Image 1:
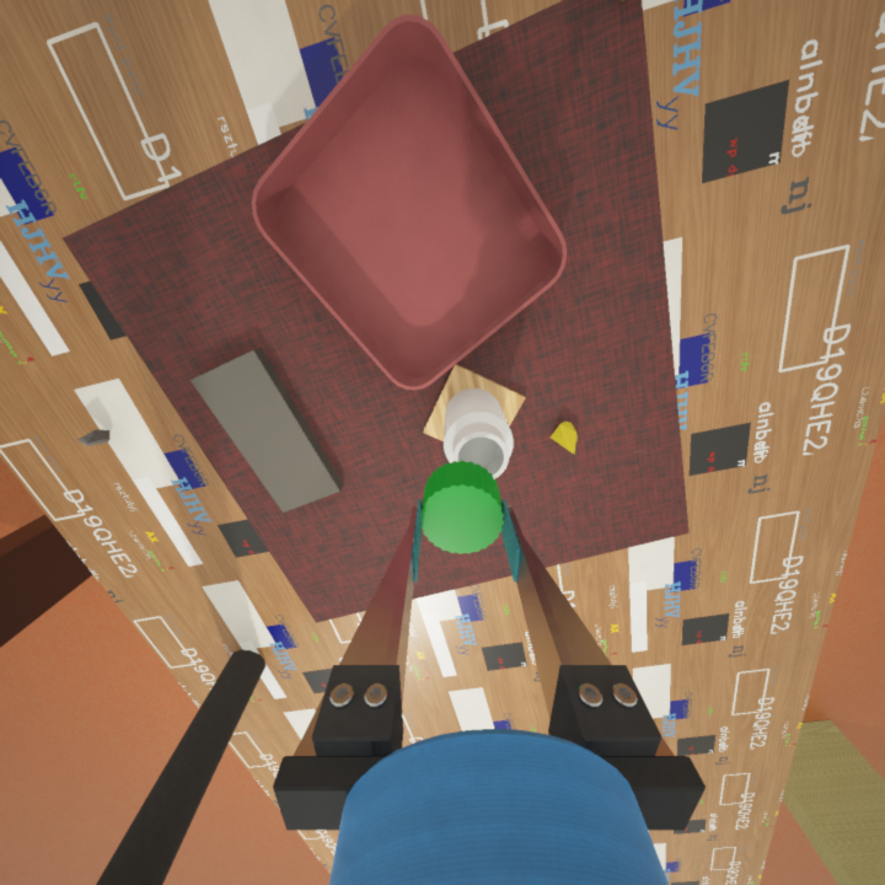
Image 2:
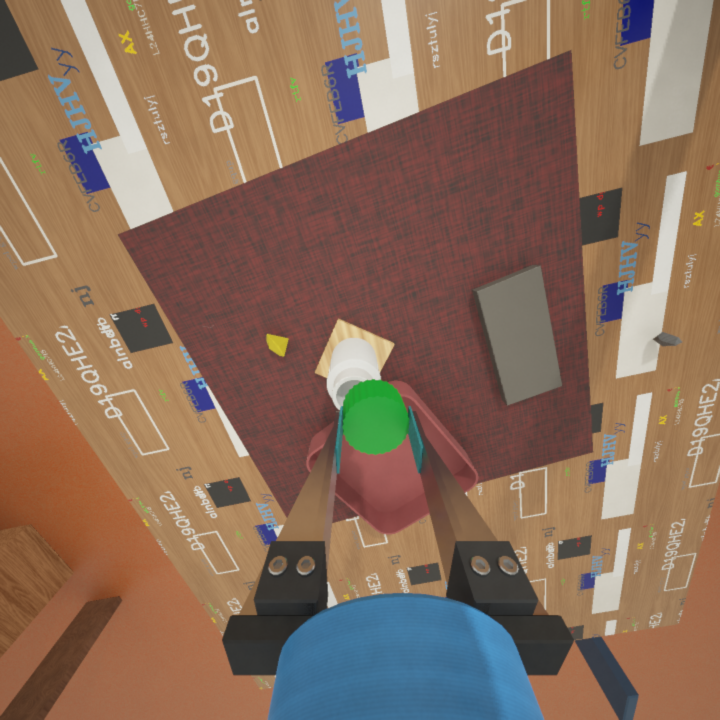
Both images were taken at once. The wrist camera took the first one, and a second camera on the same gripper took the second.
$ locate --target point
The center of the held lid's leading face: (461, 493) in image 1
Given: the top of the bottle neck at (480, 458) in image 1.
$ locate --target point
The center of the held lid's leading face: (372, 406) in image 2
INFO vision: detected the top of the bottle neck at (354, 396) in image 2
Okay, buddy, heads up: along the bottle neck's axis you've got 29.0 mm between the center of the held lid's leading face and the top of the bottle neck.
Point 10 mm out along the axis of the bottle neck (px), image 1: (482, 465)
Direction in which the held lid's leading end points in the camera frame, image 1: [0.05, -0.41, 0.91]
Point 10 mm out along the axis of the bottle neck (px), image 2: (354, 402)
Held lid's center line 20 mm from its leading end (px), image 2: (375, 422)
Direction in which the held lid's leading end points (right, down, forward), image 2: [-0.05, -0.34, 0.94]
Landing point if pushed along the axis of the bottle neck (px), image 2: (370, 387)
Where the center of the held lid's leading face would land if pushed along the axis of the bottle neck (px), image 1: (460, 469)

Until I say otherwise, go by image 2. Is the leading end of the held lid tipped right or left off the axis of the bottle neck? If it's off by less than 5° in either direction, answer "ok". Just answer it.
ok

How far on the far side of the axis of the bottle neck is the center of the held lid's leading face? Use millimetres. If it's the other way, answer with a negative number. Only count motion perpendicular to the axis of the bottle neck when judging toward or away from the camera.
-7

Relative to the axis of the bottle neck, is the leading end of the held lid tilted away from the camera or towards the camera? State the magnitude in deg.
Away, 1.1°

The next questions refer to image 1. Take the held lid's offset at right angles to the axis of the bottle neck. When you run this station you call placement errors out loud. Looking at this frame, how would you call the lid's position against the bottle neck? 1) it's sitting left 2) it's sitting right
1

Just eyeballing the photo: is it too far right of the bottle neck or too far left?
It's too far left.
